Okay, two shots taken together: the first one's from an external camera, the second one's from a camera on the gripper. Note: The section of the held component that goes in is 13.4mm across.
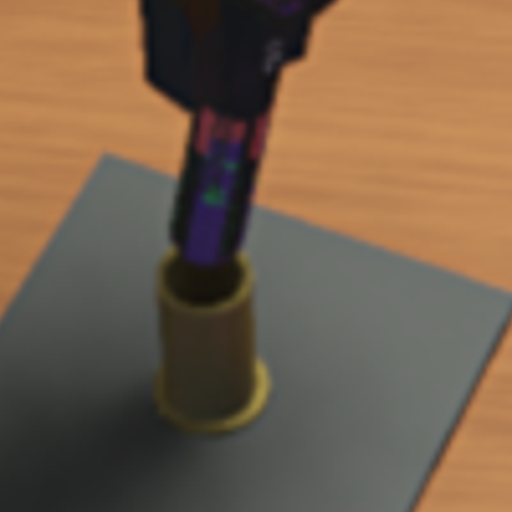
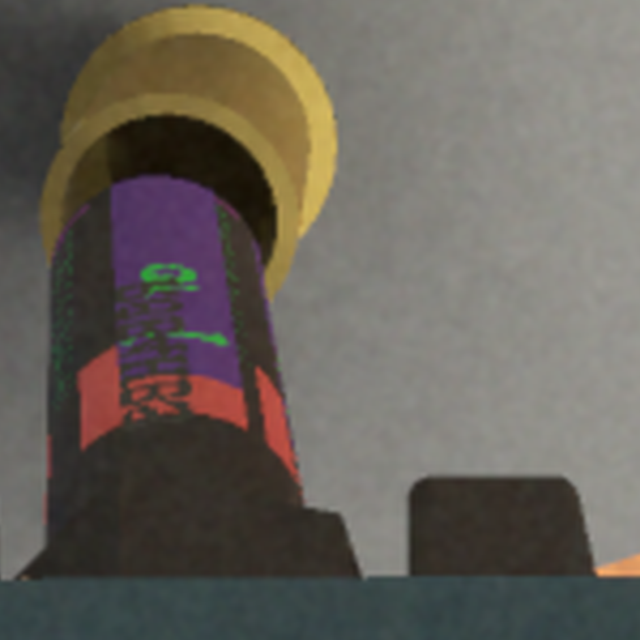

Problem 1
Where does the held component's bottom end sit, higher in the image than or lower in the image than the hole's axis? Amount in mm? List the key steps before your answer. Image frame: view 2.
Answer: Tip at [156, 278], hole at [169, 221]
Gap along the axis ≈ 12.9 mm
Pushed straight in, it lands at [170, 240]
Its miss has a component of 18.5 px toward the bottom of the picture
Scale that way ≈ 14.62 px/mm
Offset = 18.5 / 14.62 = 1.3 mm
=> 1.3 mm lower

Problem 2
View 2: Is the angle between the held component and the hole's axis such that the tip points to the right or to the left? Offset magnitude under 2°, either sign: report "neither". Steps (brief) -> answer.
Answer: Tip at [156, 278]
30 mm back along its center line: [171, 459]
If it were straight, that would be at [114, 390]
The difference has a component of 53.9 px to the right
At about 18.53 px/mm, that's 53.9 / 18.53 = 2.9 mm
Its tail end leans asin(2.9 / 30) = 6° that way, so its tip points to the left
=> Left

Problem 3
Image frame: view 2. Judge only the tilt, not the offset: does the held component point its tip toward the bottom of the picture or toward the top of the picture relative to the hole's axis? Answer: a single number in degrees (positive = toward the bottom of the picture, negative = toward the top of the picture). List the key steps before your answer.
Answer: Tip at [156, 278]
30 mm back along its center line: [171, 459]
If it were straight, that would be at [114, 390]
The difference has a component of 71.6 px toward the bottom of the picture
At about 17.93 px/mm, that's 71.6 / 17.93 = 4.0 mm
Its tail end leans asin(4.0 / 30) = 8° that way, so its tip points toward the top of the picture
=> -8

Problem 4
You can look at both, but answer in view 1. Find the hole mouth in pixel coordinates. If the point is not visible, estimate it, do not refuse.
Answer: [204, 275]

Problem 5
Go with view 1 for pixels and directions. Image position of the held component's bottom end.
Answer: [206, 233]

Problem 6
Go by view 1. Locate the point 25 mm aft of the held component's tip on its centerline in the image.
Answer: [225, 145]

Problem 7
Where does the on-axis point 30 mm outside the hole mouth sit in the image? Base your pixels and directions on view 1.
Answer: [197, 168]

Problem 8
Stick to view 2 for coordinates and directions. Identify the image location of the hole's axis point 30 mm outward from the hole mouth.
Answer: [132, 316]

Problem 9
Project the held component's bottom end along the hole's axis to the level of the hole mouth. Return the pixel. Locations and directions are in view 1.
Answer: [209, 279]
